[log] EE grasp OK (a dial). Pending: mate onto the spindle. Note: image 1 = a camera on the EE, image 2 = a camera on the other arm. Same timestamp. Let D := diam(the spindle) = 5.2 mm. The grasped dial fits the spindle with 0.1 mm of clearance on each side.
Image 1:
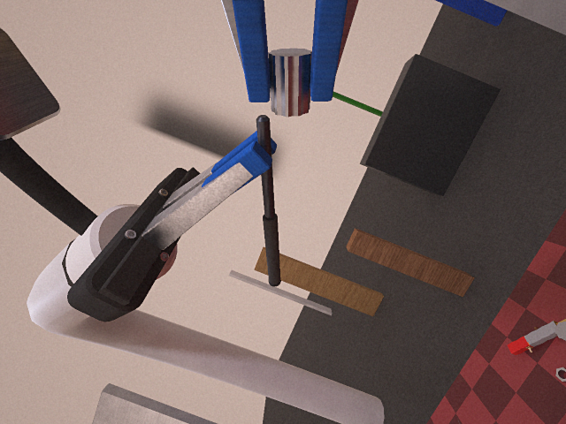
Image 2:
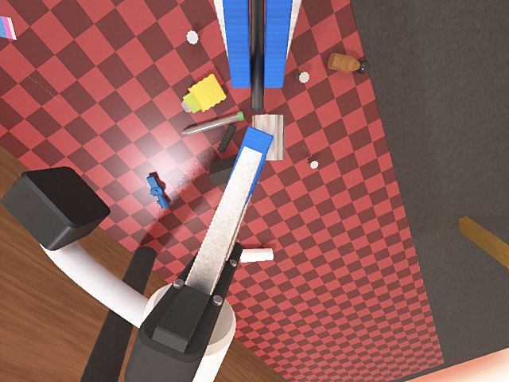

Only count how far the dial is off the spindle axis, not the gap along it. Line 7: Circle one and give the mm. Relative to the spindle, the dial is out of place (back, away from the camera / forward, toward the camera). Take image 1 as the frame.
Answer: Back, away from the camera, 3.5 mm
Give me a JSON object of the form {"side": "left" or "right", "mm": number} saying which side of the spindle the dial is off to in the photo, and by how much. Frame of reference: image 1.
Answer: {"side": "right", "mm": 10.7}
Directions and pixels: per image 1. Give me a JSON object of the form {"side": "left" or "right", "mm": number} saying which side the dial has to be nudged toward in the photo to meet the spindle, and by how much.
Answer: {"side": "left", "mm": 10.7}
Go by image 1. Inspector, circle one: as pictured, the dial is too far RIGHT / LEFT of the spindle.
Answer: Right
